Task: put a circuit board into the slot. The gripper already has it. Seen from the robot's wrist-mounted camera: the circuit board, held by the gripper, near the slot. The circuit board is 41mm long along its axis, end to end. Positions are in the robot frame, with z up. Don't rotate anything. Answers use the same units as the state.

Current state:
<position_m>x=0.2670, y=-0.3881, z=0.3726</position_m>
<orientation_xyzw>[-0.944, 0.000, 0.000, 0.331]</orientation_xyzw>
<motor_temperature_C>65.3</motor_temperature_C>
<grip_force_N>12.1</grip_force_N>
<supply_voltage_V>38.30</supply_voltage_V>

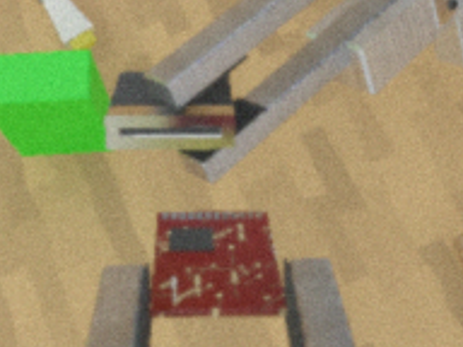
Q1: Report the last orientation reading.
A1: [-0.944, 0.000, 0.000, 0.331]
